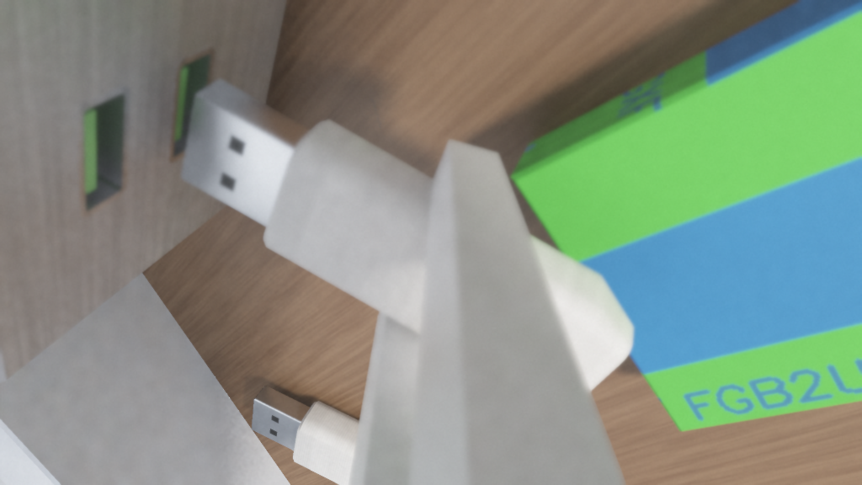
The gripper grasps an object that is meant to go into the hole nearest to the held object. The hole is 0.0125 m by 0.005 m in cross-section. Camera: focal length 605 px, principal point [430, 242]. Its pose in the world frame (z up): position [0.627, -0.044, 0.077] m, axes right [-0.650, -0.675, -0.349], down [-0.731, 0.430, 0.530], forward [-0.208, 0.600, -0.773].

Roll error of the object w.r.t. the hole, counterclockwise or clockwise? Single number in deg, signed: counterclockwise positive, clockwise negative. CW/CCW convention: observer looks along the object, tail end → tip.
0
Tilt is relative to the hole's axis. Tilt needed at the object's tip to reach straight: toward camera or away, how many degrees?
Away, 4°
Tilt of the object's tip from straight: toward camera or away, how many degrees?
Toward, 4°
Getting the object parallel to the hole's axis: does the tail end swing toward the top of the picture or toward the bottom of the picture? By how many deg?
0 deg
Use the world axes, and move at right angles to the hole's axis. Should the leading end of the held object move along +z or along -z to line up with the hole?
-z
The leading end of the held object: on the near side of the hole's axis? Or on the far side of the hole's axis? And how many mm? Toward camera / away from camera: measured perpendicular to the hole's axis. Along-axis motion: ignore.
2 mm to the near side
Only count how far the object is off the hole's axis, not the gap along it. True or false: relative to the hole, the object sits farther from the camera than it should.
False
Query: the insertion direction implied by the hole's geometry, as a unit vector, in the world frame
[0.91, 0.41, 0.00]
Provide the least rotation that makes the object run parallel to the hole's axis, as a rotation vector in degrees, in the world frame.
[-1, 3, 3]
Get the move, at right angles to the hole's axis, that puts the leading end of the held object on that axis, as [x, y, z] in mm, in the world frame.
[0.0, -0.1, -2.7]
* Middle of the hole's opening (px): [191, 106]
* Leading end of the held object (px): [198, 129]
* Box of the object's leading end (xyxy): [179, 77, 219, 178]
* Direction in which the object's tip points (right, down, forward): [-0.87, -0.50, -0.02]
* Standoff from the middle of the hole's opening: 3 mm
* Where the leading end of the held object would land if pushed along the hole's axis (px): [175, 116]
